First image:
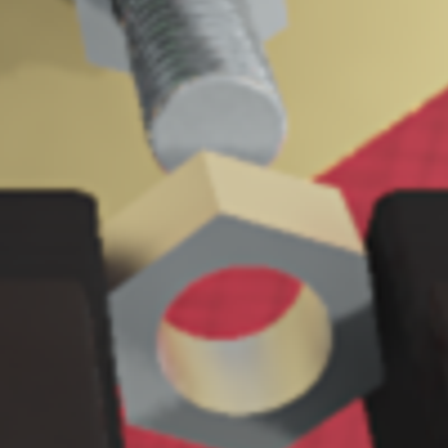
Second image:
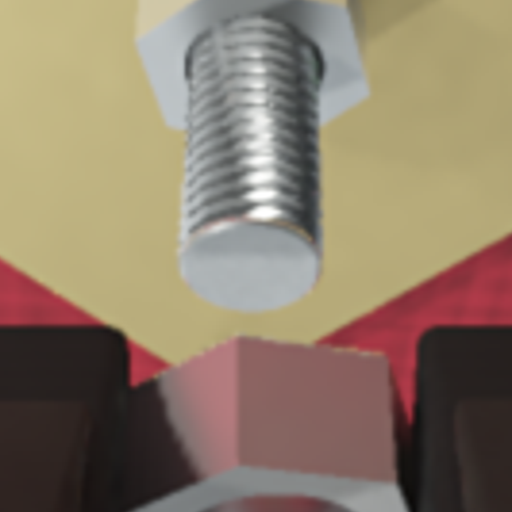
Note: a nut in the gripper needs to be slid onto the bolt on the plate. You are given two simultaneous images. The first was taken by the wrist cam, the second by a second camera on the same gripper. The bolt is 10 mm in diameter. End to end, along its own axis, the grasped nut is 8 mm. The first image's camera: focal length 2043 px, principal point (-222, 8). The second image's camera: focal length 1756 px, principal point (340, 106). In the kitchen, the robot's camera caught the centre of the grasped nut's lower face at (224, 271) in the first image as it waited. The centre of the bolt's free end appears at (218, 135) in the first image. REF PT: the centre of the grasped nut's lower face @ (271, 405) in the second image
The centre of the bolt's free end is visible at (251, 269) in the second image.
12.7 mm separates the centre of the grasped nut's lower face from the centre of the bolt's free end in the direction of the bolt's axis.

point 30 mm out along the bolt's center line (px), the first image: (299, 425)
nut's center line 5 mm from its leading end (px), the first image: (235, 311)
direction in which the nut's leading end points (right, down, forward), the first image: [0.06, -0.39, 0.92]
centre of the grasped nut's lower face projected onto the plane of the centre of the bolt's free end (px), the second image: (272, 248)
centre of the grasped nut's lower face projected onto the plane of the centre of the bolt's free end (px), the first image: (195, 160)

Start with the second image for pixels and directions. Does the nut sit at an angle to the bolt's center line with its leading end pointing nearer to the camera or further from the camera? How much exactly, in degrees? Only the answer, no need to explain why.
7 degrees nearer

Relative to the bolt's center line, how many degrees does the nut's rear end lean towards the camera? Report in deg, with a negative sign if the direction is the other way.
-7

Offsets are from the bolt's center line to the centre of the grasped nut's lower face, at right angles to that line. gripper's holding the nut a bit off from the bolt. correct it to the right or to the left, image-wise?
to the left

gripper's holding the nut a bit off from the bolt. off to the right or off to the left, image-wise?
to the right

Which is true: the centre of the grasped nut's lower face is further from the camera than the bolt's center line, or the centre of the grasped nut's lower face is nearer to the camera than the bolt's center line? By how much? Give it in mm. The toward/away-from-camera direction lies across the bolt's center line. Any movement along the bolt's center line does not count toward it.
2.2 mm nearer

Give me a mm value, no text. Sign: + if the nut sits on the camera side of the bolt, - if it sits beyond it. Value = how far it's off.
2.2
